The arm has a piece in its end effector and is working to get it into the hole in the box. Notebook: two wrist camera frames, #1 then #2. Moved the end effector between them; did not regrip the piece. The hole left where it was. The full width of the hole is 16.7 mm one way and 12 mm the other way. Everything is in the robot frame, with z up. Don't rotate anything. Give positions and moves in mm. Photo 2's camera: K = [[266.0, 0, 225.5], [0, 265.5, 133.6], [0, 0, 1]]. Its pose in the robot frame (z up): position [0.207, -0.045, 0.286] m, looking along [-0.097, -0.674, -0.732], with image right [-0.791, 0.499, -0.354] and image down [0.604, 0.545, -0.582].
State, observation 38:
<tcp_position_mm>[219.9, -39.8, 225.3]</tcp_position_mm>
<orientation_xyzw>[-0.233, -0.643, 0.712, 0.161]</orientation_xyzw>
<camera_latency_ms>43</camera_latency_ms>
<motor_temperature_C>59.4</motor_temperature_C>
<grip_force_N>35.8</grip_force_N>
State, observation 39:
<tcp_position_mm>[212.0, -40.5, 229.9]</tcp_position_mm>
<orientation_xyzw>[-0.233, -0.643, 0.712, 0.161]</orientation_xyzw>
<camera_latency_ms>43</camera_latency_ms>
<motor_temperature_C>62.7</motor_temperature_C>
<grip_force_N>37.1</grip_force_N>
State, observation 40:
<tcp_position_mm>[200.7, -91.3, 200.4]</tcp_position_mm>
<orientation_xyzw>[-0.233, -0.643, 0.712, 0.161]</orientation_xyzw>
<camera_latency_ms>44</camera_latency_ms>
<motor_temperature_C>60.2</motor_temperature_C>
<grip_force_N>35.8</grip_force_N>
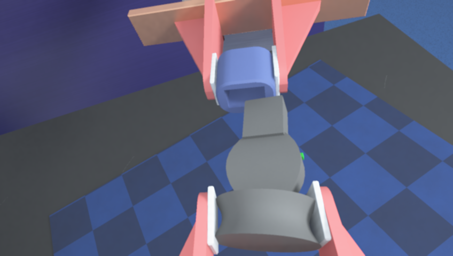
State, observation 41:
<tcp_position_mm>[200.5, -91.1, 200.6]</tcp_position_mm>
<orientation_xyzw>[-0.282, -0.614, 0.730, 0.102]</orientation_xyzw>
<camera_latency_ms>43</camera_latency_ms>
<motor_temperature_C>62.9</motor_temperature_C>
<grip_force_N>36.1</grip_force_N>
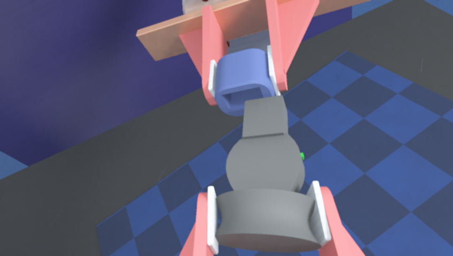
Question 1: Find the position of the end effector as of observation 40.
[200.7, -91.3, 200.4]
